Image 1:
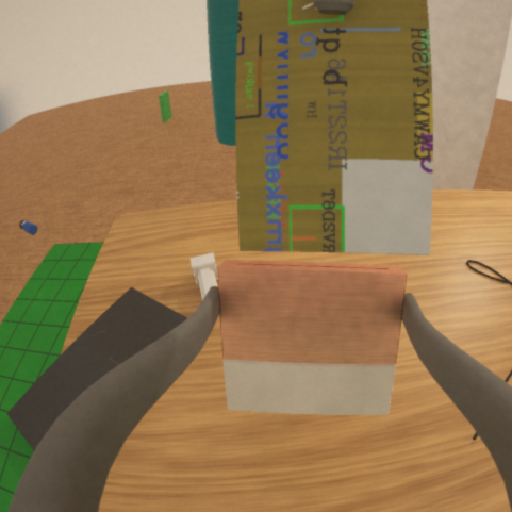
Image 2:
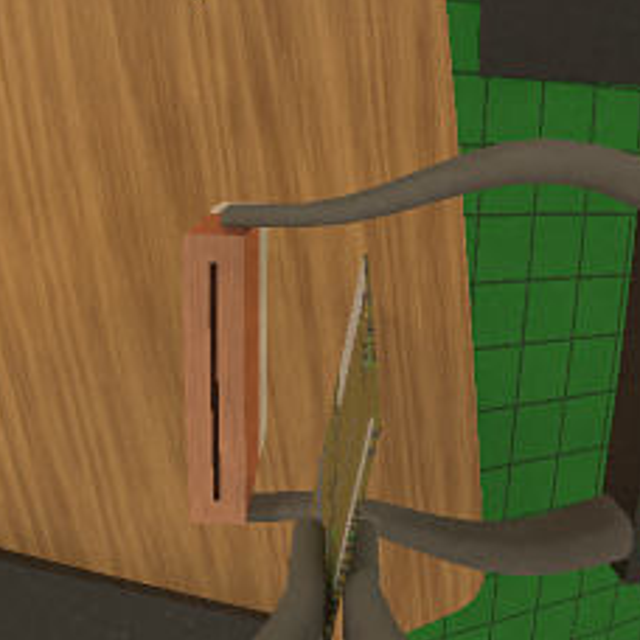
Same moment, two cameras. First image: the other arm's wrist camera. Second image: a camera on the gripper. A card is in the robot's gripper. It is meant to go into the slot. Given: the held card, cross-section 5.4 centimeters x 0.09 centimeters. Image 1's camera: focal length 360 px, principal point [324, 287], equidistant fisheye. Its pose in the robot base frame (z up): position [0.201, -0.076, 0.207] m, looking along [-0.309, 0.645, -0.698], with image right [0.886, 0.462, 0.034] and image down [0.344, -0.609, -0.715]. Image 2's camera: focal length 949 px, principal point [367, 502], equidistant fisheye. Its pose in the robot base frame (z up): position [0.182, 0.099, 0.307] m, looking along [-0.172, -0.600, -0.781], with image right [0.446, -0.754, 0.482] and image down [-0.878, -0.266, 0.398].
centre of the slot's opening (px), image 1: [312, 266]
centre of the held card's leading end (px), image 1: [331, 252]
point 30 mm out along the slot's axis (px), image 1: [315, 181]
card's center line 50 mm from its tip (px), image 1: [331, 73]
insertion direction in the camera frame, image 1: [-0.04, 0.96, 0.28]
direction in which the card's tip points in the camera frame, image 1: [0.01, 0.96, 0.28]
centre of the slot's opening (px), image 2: [214, 386]
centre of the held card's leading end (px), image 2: [339, 380]
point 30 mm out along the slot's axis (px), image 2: [193, 435]
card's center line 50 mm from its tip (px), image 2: [335, 492]
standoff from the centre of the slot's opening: 10.4 mm
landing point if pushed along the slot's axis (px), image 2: [339, 366]
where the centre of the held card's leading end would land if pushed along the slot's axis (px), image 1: [330, 288]
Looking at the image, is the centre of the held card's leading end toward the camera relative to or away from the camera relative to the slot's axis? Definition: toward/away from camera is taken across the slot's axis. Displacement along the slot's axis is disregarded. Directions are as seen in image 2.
toward
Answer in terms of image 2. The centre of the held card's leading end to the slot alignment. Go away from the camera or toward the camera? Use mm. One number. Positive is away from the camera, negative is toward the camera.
11.0
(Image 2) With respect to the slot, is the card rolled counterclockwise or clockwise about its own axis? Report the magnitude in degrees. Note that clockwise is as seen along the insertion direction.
clockwise, 9 degrees
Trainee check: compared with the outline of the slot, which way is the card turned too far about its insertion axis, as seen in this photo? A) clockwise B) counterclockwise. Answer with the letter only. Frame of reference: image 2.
A
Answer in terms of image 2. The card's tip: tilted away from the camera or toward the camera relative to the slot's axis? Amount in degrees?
toward, 3 degrees
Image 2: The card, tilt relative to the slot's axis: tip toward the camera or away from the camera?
toward
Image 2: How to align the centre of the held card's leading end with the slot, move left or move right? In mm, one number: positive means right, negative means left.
-25.2
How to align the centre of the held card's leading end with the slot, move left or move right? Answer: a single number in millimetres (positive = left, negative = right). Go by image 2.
25.2
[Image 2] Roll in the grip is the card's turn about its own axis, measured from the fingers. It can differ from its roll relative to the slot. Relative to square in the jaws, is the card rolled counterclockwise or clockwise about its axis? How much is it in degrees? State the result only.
clockwise, 9 degrees
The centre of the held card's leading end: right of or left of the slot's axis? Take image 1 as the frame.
right
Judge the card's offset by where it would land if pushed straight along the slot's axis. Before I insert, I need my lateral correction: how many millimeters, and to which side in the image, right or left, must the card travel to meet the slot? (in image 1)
5.8 mm, left
